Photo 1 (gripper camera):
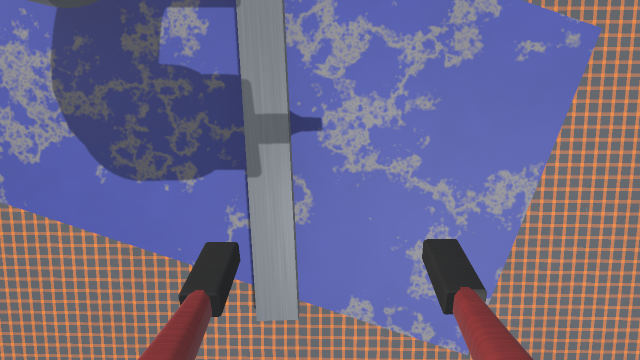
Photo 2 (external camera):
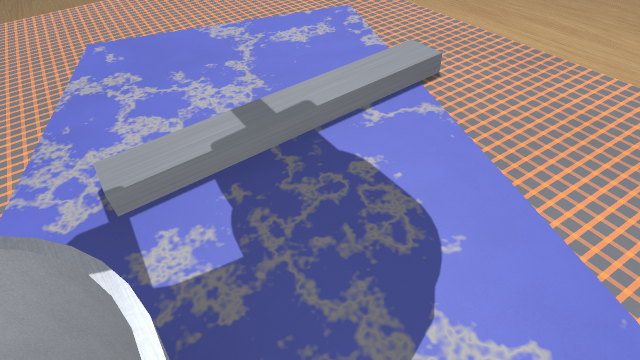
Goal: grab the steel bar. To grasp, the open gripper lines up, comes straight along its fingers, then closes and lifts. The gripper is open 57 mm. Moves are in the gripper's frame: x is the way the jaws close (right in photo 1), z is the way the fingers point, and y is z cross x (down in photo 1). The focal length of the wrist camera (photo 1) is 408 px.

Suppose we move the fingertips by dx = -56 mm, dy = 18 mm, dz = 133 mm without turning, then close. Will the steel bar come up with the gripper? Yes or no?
No

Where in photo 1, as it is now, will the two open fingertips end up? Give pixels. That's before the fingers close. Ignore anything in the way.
[195, 163] and [284, 161]

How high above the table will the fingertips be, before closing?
8 mm

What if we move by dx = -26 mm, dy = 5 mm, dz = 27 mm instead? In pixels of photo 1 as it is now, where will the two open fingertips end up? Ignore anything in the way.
[187, 224] and [337, 222]

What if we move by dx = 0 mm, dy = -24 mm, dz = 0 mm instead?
[231, 181] and [428, 178]

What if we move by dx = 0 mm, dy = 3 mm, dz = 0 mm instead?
[240, 260] and [421, 258]

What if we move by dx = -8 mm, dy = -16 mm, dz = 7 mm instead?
[215, 196] and [396, 193]

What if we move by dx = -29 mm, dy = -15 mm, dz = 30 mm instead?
[173, 173] and [327, 171]

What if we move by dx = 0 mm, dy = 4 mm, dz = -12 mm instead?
[233, 288] and [430, 285]

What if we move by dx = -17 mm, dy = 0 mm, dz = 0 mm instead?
[186, 252] and [367, 250]
